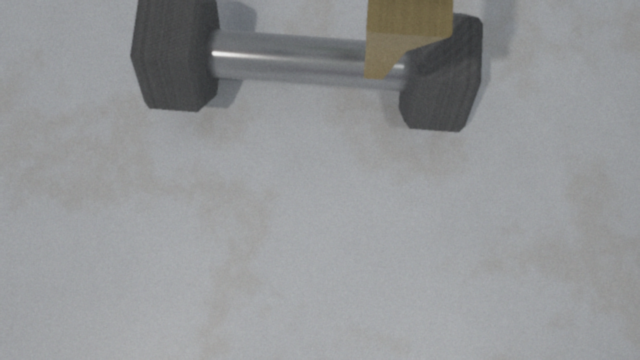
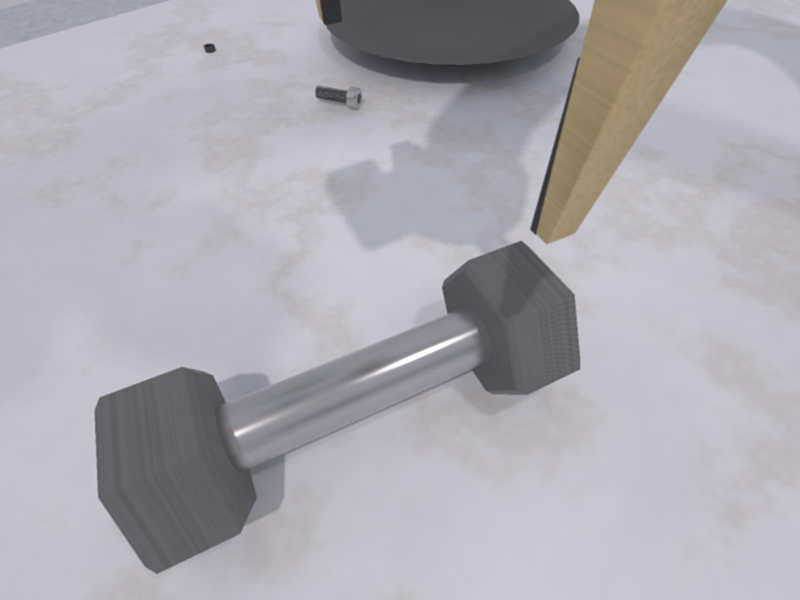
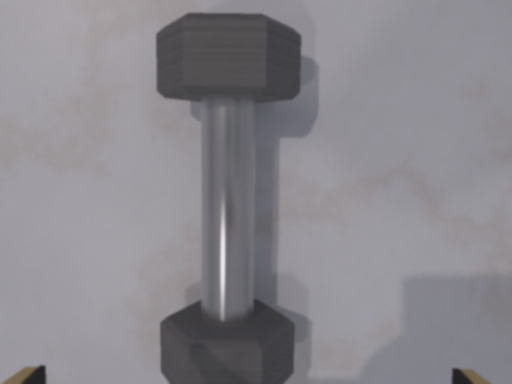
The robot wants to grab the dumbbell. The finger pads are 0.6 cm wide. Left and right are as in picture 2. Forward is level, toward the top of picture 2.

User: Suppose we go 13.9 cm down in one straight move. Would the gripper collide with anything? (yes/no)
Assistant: yes
